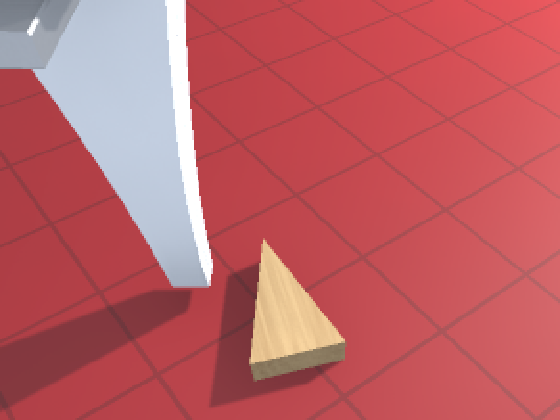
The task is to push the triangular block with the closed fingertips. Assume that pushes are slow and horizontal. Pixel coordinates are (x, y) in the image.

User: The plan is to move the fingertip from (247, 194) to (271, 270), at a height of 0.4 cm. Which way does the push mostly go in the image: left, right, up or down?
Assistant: down

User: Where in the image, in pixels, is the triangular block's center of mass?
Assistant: (286, 320)

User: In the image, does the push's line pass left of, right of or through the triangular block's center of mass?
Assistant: Through it

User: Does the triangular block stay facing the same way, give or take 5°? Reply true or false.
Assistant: true
